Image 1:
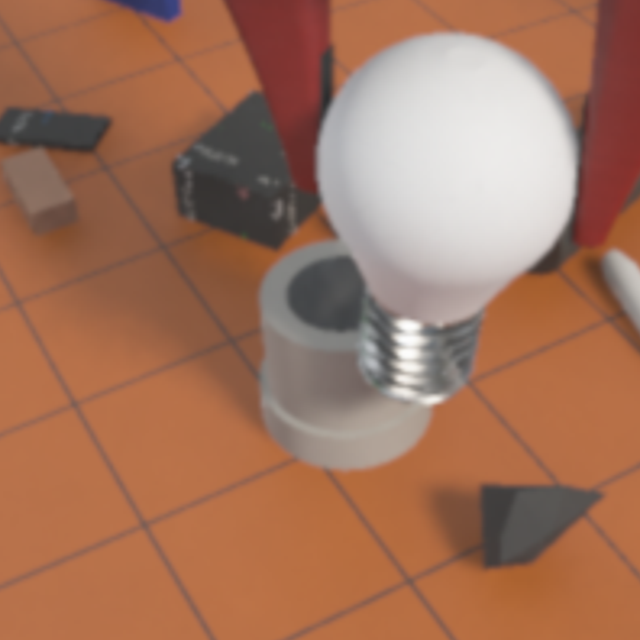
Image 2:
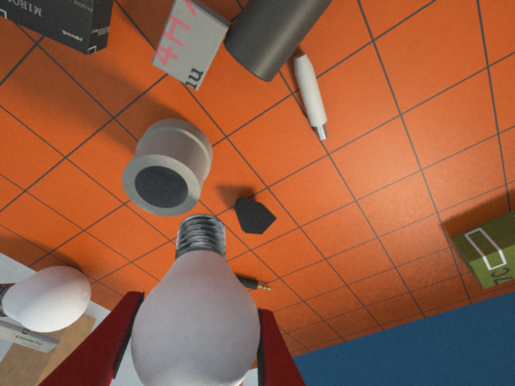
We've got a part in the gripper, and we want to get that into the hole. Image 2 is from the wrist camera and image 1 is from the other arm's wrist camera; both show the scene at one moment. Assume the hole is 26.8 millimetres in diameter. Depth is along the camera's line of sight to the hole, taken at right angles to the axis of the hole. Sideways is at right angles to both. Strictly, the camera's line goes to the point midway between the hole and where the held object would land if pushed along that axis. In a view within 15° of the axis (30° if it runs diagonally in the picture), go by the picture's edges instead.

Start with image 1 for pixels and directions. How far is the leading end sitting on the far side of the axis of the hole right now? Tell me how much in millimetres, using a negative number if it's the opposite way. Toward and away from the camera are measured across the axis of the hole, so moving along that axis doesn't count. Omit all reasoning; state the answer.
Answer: -27.2

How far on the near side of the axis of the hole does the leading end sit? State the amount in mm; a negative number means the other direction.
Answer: 27.2

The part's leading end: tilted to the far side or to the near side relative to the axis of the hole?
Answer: Far side

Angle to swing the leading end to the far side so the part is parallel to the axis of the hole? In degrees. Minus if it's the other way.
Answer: -3

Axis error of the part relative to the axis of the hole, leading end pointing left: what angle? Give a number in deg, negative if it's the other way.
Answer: 6

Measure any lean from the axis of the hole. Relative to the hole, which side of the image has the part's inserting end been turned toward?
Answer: Left

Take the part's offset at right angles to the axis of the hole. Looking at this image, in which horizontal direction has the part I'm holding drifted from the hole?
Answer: To the right.

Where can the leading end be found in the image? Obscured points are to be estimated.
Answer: x=414, y=363

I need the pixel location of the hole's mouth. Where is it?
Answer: x=342, y=292

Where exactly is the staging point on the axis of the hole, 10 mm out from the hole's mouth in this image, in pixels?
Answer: x=341, y=260

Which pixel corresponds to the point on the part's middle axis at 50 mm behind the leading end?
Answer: x=444, y=189

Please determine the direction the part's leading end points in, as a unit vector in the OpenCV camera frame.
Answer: [-0.08, 0.68, 0.73]

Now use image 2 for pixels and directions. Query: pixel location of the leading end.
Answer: x=202, y=229

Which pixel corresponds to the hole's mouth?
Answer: x=161, y=188

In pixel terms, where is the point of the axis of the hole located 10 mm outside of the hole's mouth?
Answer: x=156, y=200

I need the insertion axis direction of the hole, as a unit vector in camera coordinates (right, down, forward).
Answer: [-0.02, -0.60, 0.80]

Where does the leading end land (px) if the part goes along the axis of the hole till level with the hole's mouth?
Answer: x=202, y=224

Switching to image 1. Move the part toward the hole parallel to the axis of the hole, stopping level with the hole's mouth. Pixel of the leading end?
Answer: x=414, y=374

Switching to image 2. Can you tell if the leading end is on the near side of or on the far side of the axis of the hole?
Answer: Far side

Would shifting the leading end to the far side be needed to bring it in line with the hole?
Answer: No
